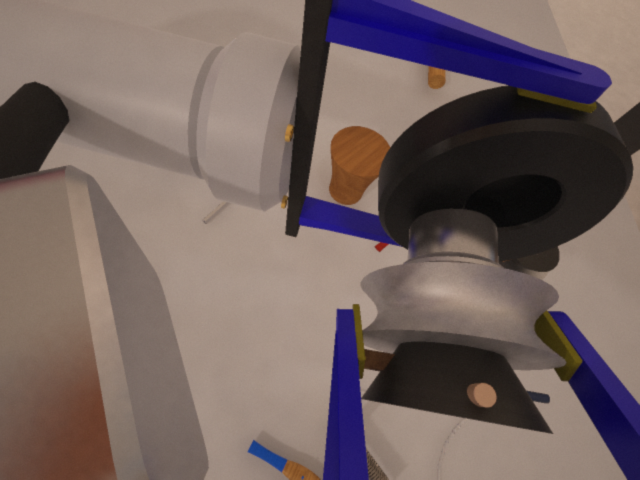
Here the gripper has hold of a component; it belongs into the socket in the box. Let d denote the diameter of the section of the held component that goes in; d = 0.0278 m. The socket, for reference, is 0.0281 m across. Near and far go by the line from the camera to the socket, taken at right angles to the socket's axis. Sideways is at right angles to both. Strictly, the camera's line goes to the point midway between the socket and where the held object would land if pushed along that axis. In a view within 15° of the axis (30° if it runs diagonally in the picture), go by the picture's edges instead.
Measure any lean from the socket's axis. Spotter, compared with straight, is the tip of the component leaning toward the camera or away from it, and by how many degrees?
Toward the camera, 5°
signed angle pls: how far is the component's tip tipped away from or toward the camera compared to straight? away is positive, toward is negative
-5°
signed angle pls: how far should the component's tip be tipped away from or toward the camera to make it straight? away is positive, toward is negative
+5°
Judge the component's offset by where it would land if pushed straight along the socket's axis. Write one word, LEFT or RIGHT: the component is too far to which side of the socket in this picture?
LEFT
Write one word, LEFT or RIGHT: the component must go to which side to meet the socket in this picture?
RIGHT
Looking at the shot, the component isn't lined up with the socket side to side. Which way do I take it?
Right
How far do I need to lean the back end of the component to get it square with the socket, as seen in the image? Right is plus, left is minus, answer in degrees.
8°
